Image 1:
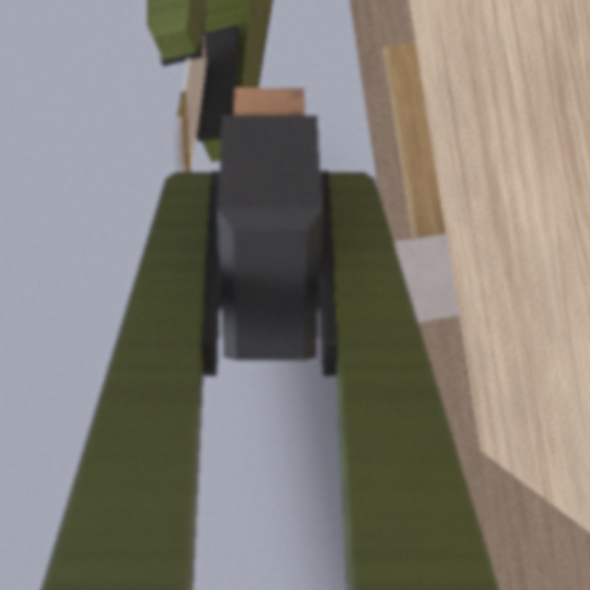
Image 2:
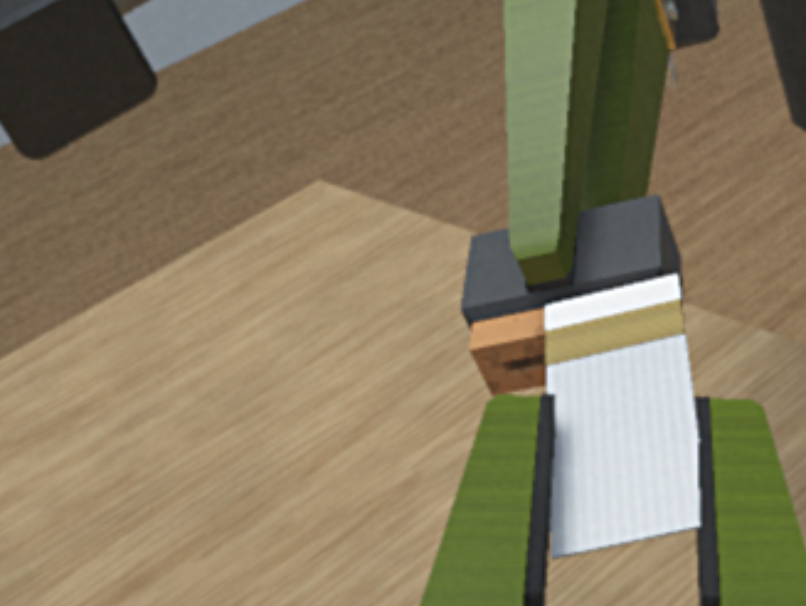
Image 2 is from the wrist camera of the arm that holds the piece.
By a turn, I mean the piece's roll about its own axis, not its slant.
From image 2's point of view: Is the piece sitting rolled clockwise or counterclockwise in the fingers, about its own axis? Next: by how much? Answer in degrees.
16° counterclockwise
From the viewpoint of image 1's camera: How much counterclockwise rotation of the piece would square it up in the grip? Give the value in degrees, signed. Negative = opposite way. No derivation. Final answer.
16
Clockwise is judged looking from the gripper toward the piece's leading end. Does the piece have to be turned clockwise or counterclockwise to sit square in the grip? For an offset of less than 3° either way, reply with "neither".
Clockwise
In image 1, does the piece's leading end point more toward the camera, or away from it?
Toward
